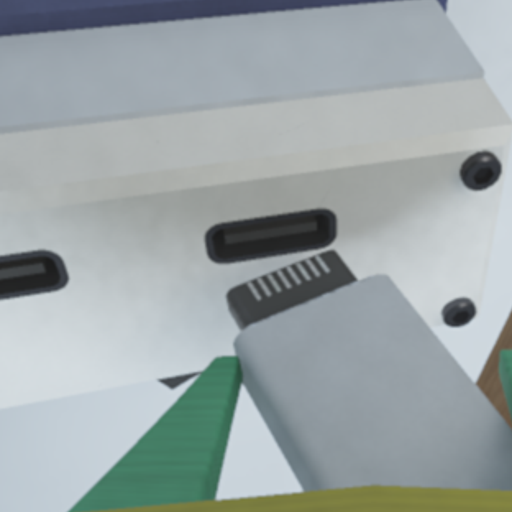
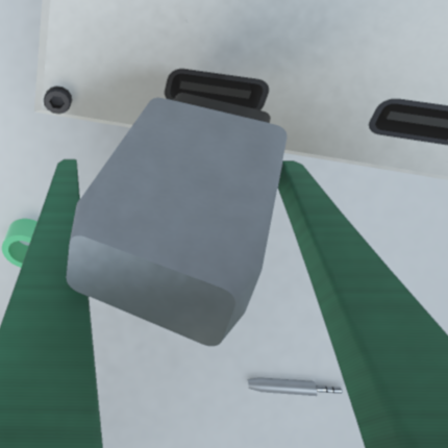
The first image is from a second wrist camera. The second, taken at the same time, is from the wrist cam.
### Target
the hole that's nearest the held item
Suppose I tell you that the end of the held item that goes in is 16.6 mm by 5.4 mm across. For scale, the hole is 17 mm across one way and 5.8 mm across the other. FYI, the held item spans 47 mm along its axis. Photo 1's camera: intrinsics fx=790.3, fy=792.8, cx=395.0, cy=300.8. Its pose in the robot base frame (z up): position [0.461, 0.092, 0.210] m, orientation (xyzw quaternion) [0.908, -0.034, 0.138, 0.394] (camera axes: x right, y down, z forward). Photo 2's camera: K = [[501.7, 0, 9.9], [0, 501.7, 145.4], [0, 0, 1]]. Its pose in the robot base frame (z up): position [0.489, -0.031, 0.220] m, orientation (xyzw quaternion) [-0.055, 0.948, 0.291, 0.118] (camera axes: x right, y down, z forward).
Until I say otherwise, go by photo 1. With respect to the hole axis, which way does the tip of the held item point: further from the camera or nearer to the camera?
Nearer
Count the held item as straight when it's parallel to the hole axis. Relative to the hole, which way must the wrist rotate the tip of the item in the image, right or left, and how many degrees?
Right, 14 degrees
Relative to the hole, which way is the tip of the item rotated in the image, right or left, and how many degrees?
Left, 14 degrees
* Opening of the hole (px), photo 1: (272, 236)
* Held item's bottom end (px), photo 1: (283, 280)
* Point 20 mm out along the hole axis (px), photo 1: (300, 339)
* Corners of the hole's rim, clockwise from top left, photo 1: (210, 230), (329, 212), (330, 242), (215, 260)
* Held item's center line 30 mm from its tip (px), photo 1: (395, 445)
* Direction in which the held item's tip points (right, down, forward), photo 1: [-0.51, -0.65, 0.57]
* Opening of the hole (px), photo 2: (215, 91)
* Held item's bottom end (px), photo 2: (219, 114)
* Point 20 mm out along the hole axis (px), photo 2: (223, 146)
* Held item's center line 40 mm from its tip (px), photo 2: (160, 250)
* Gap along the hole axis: 9.1 mm
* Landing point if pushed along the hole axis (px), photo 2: (216, 91)
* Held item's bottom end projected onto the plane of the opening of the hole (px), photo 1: (271, 236)
